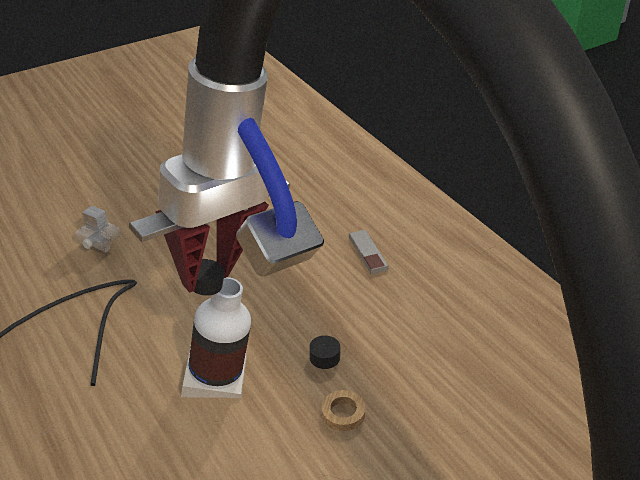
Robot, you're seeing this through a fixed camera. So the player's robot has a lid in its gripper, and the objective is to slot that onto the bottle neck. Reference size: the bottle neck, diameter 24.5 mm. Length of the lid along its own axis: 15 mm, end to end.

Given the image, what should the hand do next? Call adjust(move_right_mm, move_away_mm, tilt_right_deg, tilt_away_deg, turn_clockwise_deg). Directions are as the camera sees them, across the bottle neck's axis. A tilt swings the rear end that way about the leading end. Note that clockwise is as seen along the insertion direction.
adjust(18.6, 1.1, -1, -2, 0)
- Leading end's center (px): (205,284)
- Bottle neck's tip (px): (227,287)
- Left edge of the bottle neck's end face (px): (213,285)
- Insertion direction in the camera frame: [-0.19, 0.76, 0.62]
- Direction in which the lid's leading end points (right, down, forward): [-0.21, 0.78, 0.59]
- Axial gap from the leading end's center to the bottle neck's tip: 1.0 mm
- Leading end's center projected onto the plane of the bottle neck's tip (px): (204,284)
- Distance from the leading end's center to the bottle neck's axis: 18.7 mm
